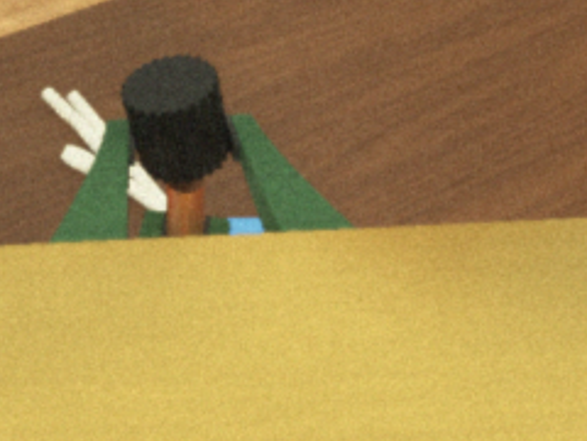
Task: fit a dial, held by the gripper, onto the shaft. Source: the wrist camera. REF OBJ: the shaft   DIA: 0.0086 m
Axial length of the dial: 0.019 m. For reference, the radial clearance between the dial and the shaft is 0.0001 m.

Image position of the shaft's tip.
(185, 179)
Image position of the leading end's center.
(185, 151)
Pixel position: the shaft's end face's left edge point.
(166, 179)
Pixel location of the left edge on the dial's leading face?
(143, 156)
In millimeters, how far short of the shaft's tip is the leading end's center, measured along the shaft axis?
6.5 mm
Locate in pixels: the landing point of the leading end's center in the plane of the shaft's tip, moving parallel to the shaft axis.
(185, 173)
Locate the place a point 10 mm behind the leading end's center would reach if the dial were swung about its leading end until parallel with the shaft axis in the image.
(185, 115)
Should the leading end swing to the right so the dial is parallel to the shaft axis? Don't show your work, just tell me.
no
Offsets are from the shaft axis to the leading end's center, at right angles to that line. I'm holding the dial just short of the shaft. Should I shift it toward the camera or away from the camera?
I should shift it toward the camera.
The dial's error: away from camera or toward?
Away from the camera.
